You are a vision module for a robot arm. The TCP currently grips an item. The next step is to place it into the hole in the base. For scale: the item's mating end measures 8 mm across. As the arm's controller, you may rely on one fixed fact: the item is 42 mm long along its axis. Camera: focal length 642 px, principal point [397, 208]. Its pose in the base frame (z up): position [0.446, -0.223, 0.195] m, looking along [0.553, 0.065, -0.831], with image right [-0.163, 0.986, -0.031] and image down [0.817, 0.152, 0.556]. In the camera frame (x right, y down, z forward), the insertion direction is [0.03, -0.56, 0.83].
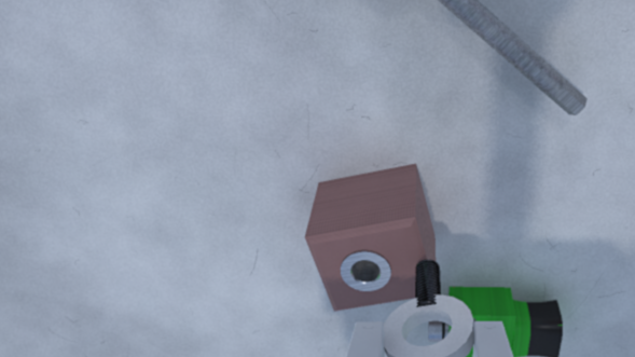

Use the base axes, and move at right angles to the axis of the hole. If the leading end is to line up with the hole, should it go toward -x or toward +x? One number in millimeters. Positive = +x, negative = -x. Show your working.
Move to the right ≈ -19.7 mm, along [-0.12, 0.99, 0.00]
Move away from the viewer ≈ 3.7 mm, along [0.99, 0.12, 0.00]
x: -19.7 × -0.12 + 3.7 × 0.99 = 6.0 mm
=> 6.0
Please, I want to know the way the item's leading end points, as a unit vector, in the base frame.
[0.00, 0.00, -1.00]
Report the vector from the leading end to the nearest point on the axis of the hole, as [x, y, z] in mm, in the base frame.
[6.1, -19.1, 0.0]
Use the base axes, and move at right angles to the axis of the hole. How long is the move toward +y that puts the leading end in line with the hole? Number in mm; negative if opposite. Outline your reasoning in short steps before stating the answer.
Move to the right ≈ -19.7 mm, along [-0.12, 0.99, 0.00]
Move away from the viewer ≈ 3.7 mm, along [0.99, 0.12, 0.00]
y: -19.7 × 0.99 + 3.7 × 0.12 = -19.1 mm
=> -19.1
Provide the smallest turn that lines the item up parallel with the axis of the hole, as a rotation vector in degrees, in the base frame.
[0, 0, 0]
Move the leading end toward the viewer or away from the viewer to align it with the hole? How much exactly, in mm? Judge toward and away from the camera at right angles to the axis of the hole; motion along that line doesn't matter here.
Away, 3.7 mm
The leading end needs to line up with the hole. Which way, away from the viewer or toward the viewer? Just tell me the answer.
Away
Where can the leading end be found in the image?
[427, 268]
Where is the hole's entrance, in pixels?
[365, 272]
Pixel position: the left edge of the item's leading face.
[415, 267]
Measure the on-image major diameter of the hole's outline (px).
28 px
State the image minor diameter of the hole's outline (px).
22 px
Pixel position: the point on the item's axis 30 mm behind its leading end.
[428, 336]
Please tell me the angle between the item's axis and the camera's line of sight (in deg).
39 degrees
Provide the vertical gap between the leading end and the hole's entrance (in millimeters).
1.0 mm
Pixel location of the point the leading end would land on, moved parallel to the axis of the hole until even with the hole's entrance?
[427, 266]
